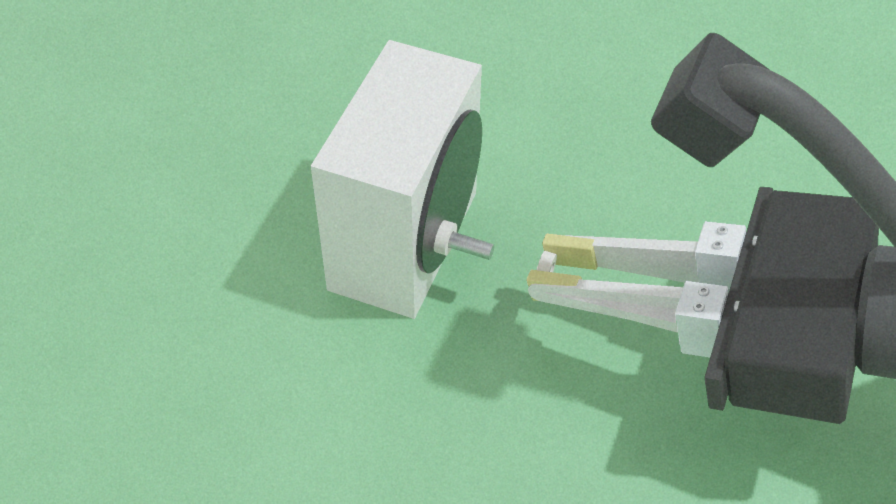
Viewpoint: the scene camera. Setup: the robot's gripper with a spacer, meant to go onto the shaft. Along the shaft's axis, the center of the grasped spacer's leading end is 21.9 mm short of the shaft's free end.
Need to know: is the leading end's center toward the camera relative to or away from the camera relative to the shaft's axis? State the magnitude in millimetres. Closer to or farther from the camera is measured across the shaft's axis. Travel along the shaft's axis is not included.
Can't tell exactly from this view: somewhere between 6.0 mm toward and 5.0 mm away. I'd look again from closer, or from another side.

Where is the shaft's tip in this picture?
(491, 252)

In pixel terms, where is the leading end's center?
(539, 266)

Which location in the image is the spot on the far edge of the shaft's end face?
(493, 252)

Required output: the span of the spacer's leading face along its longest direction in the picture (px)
34 px

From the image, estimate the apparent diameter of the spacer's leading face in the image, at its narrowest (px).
5 px

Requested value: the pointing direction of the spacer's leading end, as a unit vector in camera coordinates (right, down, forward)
[-0.93, -0.29, 0.21]

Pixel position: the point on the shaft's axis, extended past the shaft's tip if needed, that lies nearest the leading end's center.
(539, 266)

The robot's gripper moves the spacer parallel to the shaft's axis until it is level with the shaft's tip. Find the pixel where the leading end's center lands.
(491, 252)
